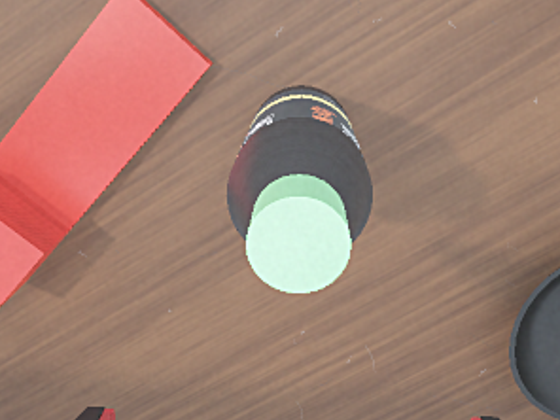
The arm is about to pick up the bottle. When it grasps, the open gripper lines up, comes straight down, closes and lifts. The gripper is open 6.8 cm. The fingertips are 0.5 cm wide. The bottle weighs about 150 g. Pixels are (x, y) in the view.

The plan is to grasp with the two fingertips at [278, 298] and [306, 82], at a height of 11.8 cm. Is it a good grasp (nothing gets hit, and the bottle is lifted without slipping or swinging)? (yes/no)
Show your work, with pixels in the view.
Way in: clear.
The fingers overlap it by 2.3 cm from their tips.
Width at the pads: 2.8 cm
Once gripped, the pads press on it about 5° from head-on.
Weight: about 150 g
Center of mass: [300, 167], 0.3 cm horizontally from the middle of where it's gripped
The pads can hold that.
Answer: yes
